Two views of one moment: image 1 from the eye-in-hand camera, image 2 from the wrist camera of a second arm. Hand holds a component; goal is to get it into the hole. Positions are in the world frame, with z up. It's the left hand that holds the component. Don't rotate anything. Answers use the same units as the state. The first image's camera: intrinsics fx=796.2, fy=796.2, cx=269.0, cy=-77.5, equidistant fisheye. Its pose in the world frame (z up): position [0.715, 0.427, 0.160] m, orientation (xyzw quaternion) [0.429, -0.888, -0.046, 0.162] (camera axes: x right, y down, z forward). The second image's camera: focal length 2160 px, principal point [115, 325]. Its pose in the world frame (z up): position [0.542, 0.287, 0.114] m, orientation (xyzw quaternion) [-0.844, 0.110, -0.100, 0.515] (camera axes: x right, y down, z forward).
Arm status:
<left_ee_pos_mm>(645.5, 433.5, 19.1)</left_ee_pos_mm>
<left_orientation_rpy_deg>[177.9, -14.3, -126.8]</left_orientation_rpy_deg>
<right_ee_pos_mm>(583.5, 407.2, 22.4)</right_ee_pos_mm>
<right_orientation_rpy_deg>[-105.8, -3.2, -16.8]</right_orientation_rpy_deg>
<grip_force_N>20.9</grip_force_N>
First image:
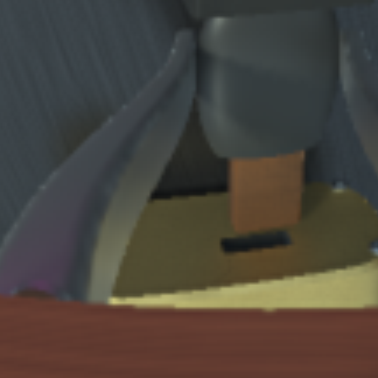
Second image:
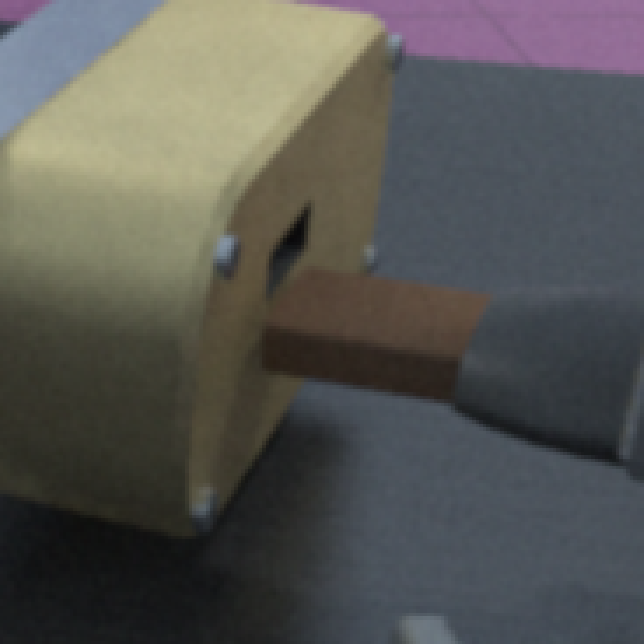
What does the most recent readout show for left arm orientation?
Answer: [177.9, -14.3, -126.8]

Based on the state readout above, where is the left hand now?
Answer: (645.5, 433.5, 19.1)
